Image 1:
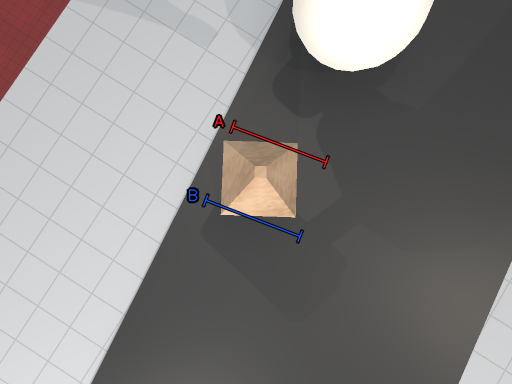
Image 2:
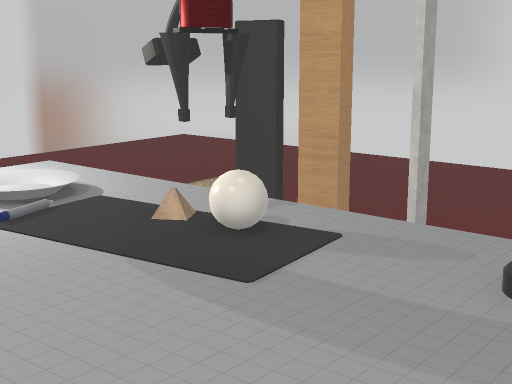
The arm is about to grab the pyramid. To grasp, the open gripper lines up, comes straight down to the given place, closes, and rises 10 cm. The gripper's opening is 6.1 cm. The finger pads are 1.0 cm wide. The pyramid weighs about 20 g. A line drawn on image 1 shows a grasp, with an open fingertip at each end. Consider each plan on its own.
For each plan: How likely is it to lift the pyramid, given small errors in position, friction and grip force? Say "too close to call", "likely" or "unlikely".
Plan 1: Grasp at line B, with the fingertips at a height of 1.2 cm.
unlikely
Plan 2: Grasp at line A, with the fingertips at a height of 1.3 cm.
unlikely
